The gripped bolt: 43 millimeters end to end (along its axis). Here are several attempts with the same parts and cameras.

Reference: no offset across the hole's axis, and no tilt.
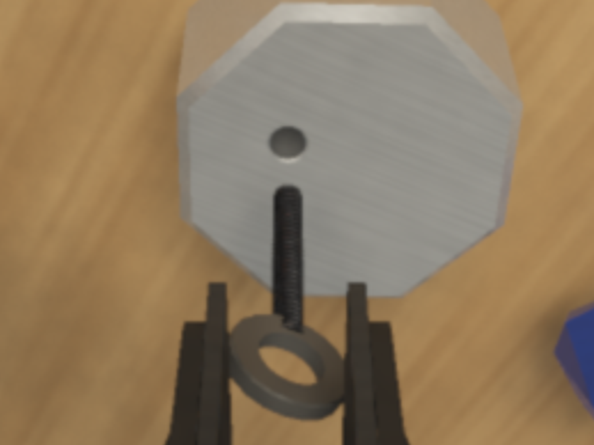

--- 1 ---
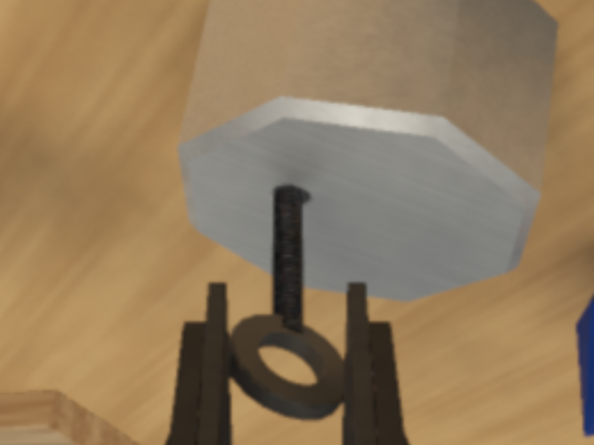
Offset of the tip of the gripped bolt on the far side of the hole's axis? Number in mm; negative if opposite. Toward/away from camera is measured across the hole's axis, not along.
-2.4
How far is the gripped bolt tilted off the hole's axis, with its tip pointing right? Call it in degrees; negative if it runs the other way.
-5.8
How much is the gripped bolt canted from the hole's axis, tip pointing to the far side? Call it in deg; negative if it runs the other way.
27.2
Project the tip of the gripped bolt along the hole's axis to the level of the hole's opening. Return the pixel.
(289, 187)

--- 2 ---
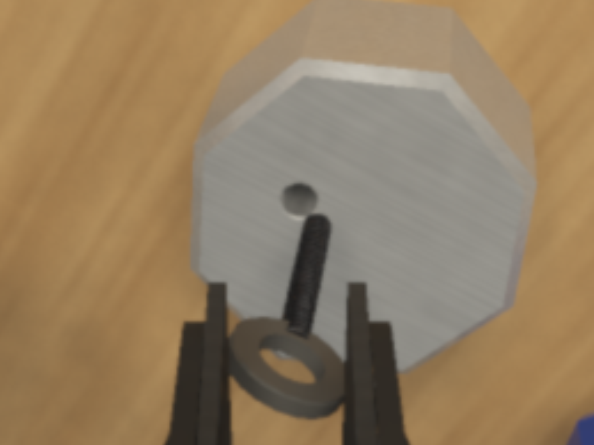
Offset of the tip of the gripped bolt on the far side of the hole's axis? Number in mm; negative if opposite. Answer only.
-1.6
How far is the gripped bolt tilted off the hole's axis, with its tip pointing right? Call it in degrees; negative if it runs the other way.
0.0
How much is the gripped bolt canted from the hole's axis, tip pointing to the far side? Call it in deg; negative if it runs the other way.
0.0
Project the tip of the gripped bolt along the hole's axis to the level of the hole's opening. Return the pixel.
(323, 196)

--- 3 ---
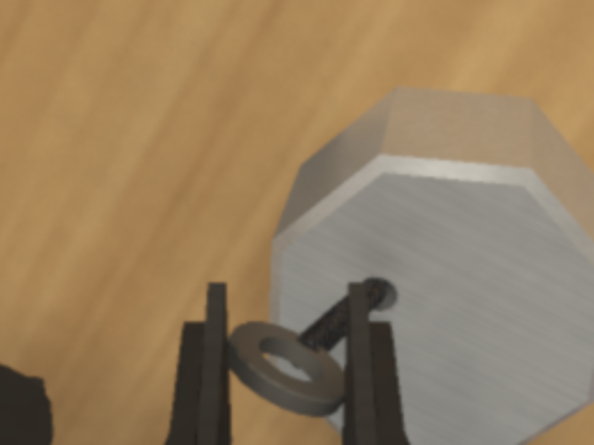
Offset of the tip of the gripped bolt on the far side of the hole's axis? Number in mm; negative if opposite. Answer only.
-2.4
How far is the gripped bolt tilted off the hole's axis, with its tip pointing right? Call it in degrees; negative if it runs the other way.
12.6
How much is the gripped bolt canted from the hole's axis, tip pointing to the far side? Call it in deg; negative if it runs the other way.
10.1
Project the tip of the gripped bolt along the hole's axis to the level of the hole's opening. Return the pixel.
(375, 279)

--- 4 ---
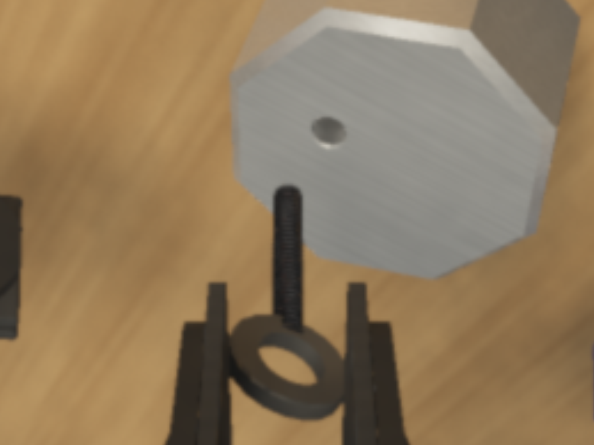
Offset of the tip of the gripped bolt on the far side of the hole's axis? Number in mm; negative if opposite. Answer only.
-7.1
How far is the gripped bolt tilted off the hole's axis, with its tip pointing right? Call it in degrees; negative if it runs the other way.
-11.6
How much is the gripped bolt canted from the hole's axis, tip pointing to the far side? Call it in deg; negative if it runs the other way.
13.5
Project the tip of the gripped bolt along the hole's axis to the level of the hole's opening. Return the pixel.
(328, 92)
